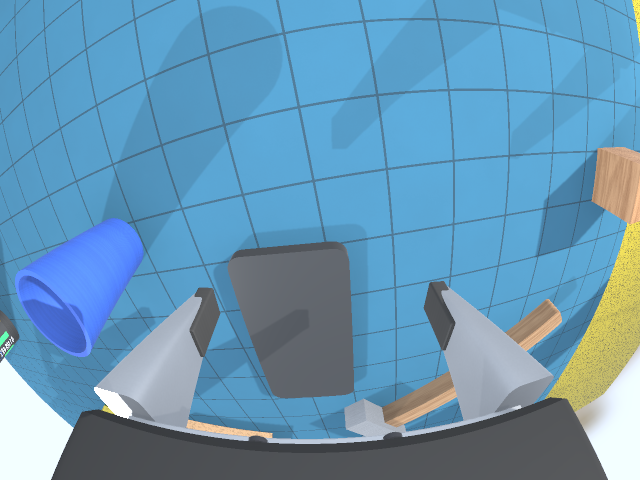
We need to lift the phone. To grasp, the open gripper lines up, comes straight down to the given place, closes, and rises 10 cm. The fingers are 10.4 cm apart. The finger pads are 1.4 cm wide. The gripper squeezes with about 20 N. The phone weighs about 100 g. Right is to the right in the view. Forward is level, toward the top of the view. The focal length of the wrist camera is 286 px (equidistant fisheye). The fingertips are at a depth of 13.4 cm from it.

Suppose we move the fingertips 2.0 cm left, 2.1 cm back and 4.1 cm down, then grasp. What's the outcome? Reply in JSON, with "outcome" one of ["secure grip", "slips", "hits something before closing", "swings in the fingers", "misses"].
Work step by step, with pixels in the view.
Open fingertips: [212, 285] and [370, 282]
Their height above the table: 1.5 cm
Way in: clear.
Between the pads: nothing. They close 0.5 cm short of it.
Answer: {"outcome": "misses"}

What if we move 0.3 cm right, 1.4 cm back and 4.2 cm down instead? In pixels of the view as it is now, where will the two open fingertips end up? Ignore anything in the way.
[244, 276] and [406, 272]

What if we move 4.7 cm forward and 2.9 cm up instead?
[167, 245] and [478, 237]
